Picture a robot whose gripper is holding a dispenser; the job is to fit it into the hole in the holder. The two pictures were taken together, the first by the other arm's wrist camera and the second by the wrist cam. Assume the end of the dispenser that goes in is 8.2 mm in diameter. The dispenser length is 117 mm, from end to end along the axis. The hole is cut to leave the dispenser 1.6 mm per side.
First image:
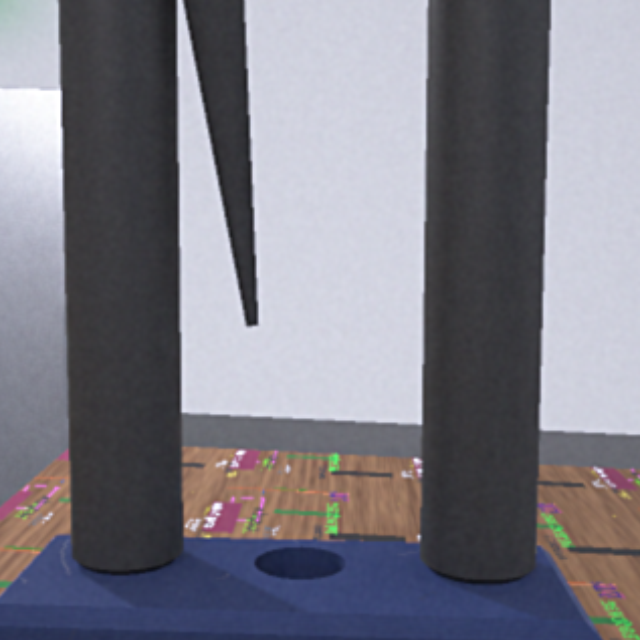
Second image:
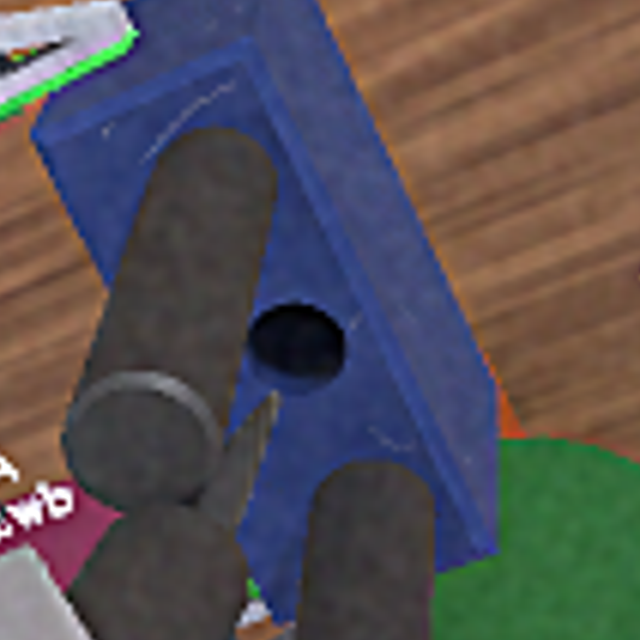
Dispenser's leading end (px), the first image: [252, 325]
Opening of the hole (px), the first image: [300, 562]
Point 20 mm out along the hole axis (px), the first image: [300, 403]
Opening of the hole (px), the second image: [295, 349]
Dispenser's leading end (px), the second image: [274, 399]
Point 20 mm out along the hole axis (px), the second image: [283, 420]
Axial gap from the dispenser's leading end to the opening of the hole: 29.4 mm
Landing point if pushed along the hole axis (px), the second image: [292, 295]
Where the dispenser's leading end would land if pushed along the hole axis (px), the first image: [253, 554]

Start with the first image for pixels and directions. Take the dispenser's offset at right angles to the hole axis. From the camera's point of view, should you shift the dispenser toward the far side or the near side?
The near side

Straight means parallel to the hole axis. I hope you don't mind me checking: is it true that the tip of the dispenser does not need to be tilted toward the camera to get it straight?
No

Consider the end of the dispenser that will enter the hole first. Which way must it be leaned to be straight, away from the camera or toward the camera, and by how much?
Toward the camera, 4°

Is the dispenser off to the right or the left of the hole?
It's off to the left.

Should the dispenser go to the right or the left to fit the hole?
It should go to the right.

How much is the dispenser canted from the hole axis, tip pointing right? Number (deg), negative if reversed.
6

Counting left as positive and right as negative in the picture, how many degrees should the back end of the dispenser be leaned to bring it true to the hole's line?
-6°

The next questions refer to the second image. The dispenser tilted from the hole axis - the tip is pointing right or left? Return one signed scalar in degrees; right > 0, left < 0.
7

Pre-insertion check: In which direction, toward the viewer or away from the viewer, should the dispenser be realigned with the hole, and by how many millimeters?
Away from the viewer, 6.4 mm

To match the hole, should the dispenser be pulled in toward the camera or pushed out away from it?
Pushed out
